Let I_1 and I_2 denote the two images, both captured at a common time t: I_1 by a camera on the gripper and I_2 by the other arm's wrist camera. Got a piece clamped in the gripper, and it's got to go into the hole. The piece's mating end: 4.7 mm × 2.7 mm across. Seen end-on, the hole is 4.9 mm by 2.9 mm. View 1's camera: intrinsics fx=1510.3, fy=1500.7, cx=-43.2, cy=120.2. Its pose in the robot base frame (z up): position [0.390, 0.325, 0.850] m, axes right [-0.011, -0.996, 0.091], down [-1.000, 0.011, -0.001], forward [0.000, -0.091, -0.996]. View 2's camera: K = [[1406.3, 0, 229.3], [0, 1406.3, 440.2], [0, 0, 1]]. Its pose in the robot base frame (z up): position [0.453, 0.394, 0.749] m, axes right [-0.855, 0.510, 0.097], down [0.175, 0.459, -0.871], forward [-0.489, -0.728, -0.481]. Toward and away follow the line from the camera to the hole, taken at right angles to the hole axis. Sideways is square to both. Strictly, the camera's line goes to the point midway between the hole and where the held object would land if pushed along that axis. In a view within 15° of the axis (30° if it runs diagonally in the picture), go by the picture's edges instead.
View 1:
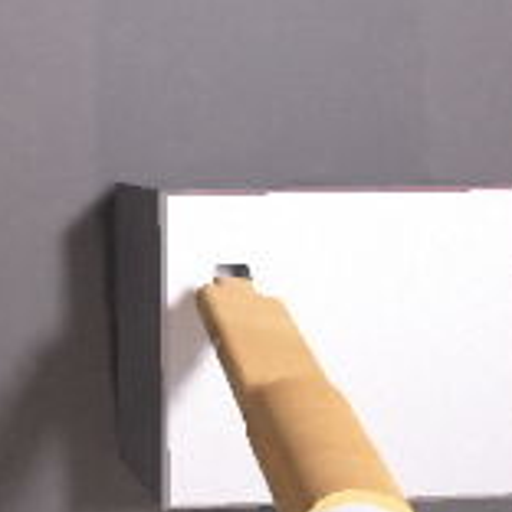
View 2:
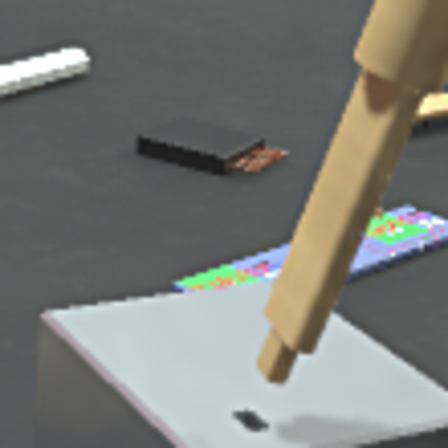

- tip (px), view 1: [231, 287]
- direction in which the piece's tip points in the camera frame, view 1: [0.00, -0.25, 0.97]
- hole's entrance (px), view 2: [250, 420]
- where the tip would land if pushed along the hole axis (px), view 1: [215, 280]
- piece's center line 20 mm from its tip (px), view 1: [265, 356]
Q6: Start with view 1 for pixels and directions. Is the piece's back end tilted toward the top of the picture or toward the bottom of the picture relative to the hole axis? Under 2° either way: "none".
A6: down
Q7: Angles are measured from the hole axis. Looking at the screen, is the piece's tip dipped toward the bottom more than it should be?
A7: No
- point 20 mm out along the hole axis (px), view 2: [269, 258]
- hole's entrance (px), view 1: [231, 275]
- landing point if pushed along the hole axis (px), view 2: [263, 427]
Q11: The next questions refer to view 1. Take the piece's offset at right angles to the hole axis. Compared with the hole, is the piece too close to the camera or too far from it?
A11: Too close
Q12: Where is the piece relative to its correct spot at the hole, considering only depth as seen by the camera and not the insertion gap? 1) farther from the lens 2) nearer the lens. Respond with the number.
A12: 2
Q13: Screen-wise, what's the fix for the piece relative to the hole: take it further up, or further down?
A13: Take it further up on the screen.
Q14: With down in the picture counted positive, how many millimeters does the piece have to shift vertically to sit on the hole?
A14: -1 mm
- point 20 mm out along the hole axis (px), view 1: [283, 294]
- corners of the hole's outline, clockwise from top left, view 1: [211, 264], [251, 263], [252, 287], [211, 288]
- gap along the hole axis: 7 mm
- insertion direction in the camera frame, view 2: [-0.10, 0.87, 0.48]
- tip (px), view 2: [270, 374]
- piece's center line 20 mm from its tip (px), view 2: [338, 212]
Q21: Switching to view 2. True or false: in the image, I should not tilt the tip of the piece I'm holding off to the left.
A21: True
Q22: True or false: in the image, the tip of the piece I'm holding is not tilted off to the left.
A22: False
